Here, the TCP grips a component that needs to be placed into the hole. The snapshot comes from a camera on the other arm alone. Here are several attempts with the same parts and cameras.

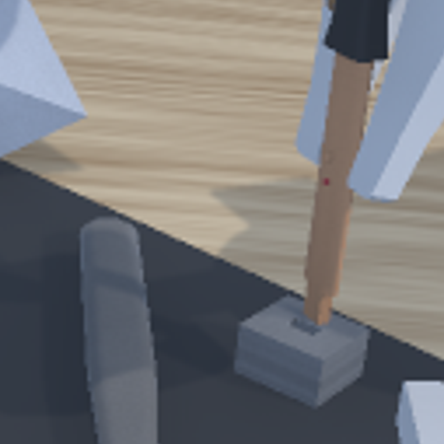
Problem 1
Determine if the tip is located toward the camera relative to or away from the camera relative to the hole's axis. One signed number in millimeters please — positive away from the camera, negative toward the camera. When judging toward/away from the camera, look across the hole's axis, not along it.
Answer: 2.7
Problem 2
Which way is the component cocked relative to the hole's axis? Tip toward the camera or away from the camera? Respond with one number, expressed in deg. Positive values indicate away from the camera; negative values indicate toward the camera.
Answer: 0.0
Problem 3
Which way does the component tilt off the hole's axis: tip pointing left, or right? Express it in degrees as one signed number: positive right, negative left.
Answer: 0.0
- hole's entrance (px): (304, 326)

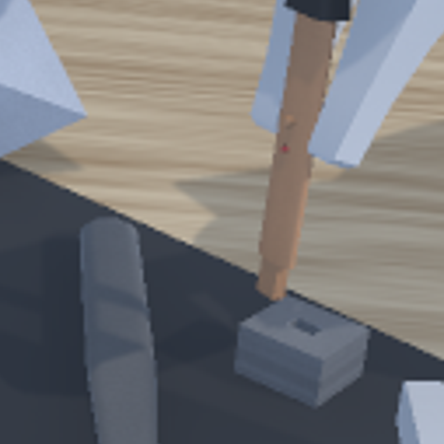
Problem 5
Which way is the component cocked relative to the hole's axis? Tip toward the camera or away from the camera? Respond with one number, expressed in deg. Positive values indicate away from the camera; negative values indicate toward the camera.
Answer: -3.9
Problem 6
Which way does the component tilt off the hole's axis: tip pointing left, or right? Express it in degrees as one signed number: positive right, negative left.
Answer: -2.2
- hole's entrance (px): (304, 326)

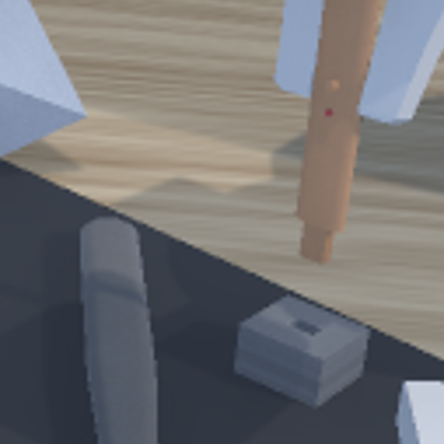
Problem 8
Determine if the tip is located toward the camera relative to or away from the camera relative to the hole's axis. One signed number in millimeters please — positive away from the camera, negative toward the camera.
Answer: 0.0
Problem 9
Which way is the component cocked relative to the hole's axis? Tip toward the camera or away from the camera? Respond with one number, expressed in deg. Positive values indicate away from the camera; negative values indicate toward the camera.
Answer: 0.0
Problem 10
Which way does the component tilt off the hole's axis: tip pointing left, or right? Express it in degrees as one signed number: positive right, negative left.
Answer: 0.0
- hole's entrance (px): (304, 326)

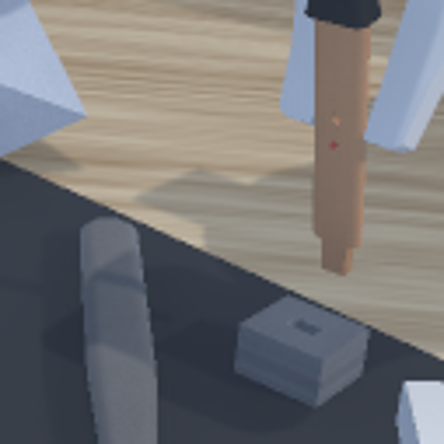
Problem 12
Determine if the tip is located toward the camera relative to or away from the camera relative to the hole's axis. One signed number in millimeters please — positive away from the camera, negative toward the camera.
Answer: 5.1
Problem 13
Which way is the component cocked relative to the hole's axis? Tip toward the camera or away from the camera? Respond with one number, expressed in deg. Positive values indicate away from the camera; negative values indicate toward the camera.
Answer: 11.4
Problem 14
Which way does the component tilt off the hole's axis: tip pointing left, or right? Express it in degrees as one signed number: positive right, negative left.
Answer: 5.9
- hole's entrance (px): (304, 326)

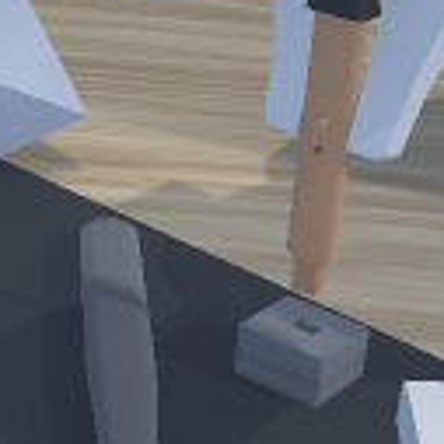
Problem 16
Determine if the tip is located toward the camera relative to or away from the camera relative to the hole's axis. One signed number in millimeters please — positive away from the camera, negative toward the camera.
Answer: -1.1
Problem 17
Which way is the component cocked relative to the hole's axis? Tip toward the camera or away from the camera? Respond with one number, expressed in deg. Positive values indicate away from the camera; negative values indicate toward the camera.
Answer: 0.6
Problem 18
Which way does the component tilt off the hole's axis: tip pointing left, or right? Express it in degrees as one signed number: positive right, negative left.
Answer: 0.4
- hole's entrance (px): (304, 326)
